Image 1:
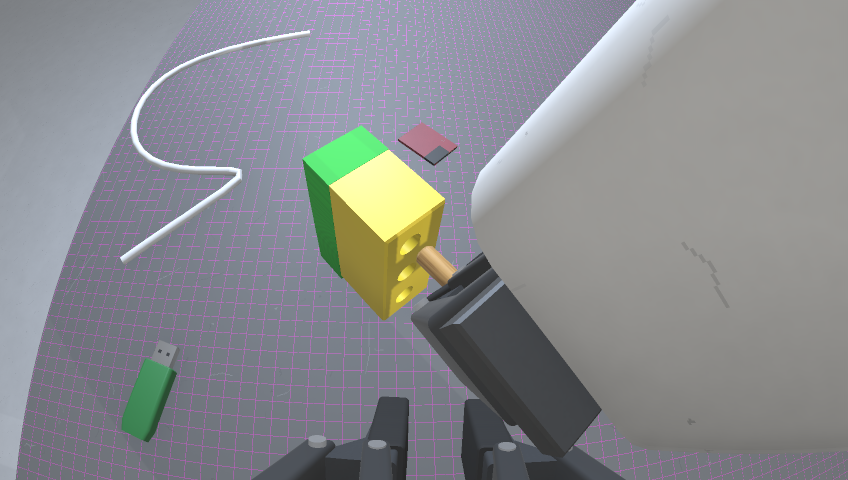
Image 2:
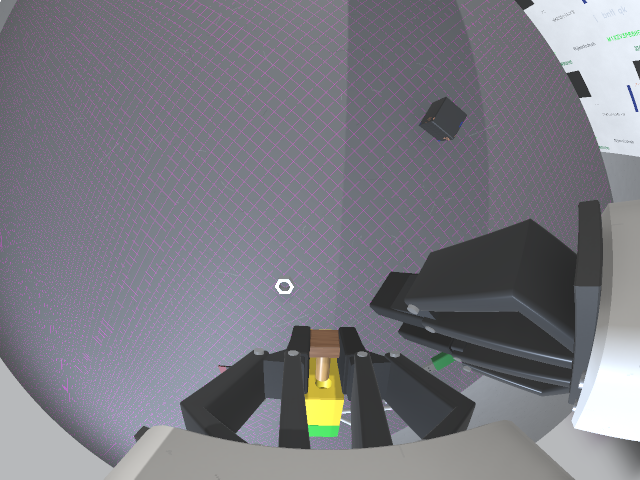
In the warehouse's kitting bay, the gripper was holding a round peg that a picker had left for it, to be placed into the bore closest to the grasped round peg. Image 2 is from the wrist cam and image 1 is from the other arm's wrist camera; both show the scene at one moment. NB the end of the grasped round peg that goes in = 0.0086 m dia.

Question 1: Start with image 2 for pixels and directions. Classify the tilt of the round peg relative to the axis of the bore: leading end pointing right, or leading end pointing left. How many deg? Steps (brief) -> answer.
Leading end at (322,377)
30 mm back along its center line: (324,344)
If it were straight, that would be at (324,344)
The difference has a component of 0.0 px left
At about 1.74 px/mm, that's 0.0 / 1.74 = 0.0 mm
Its back end leans asin(0.0 / 30) = 0° that way
So: 0°
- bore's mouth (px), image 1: (410,244)
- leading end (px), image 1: (422,252)
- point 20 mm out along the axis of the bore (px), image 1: (446,279)
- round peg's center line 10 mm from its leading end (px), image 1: (440,269)
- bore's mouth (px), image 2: (323,383)
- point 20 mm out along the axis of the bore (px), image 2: (325,362)
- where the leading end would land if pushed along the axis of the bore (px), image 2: (321,383)
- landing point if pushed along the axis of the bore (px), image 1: (412,242)
